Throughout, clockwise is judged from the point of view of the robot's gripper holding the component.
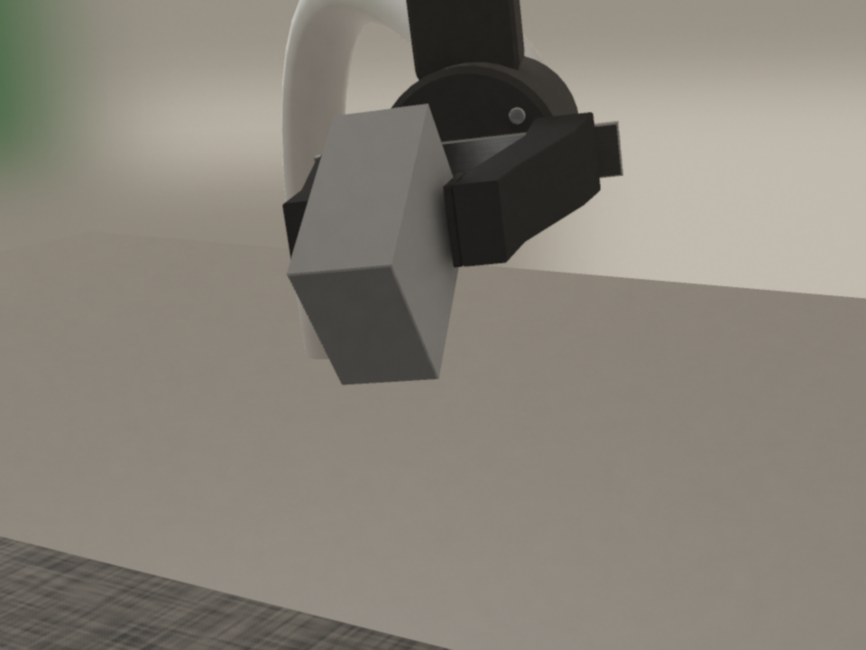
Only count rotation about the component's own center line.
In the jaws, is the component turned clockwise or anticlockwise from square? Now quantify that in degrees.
4° clockwise
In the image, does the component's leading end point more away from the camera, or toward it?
Toward
